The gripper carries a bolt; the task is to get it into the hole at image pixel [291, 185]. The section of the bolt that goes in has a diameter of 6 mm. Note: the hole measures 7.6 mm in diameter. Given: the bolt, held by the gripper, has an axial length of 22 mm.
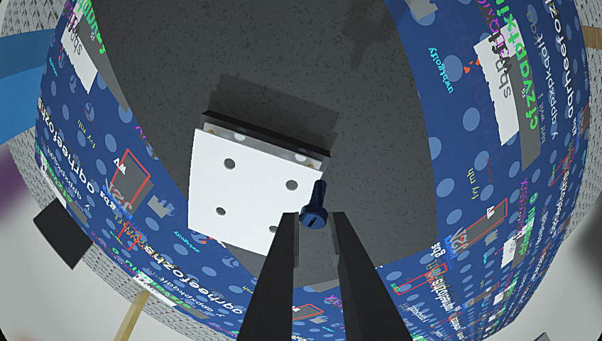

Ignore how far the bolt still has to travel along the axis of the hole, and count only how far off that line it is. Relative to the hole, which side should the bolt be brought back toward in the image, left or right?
Left
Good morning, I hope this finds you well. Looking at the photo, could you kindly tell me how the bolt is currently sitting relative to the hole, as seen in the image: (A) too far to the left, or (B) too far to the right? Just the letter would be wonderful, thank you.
B
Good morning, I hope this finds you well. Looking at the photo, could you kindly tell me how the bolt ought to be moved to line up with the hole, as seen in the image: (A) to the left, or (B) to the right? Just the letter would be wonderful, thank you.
A
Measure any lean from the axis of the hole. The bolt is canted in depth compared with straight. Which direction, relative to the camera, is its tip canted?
Toward the camera
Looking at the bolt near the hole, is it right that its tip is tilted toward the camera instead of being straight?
Yes
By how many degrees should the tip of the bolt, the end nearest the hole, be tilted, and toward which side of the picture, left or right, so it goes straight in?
9.4° to the left
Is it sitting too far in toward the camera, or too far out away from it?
Too far in toward the camera
